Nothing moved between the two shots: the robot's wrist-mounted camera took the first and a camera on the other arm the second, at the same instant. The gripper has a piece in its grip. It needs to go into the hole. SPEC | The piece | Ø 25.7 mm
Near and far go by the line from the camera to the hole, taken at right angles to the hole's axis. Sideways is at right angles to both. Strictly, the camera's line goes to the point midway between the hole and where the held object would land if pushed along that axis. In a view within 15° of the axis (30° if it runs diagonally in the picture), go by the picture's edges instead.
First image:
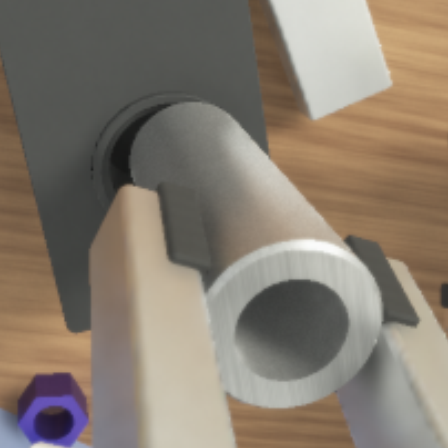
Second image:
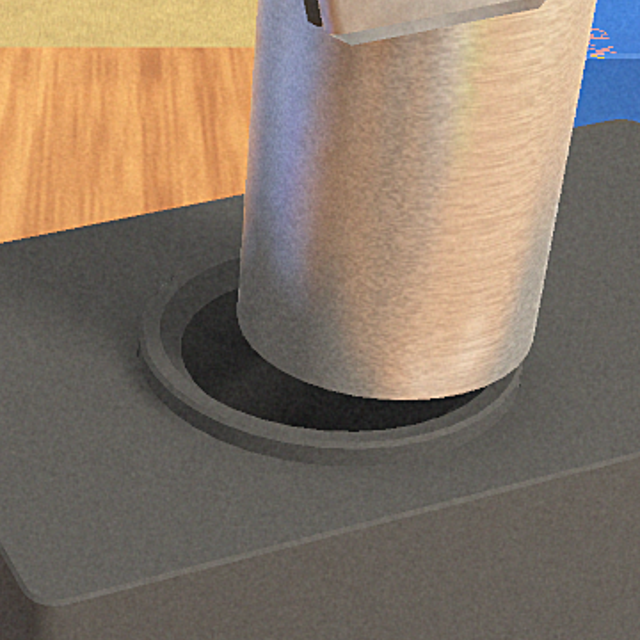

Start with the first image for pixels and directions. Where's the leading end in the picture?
(188, 158)

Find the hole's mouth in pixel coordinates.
(170, 168)

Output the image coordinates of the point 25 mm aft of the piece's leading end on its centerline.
(223, 217)

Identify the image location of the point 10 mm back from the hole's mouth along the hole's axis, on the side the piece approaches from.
(181, 189)

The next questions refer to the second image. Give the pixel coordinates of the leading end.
(383, 317)

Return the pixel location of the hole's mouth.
(328, 333)

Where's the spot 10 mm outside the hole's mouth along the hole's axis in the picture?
(339, 236)

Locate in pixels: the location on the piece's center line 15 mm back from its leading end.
(402, 164)

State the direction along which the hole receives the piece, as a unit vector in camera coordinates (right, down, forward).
[0.03, 0.80, 0.60]

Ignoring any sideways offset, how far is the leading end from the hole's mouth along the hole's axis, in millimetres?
3.2 mm

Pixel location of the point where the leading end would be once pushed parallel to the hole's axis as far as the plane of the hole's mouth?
(379, 348)

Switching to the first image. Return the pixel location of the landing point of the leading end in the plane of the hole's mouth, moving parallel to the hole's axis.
(185, 152)

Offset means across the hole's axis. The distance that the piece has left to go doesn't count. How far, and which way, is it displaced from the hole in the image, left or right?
4.6 mm right

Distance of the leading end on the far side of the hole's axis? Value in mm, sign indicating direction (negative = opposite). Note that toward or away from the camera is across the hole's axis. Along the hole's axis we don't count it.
-1.7

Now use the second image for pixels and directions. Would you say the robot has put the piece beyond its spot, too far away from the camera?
No
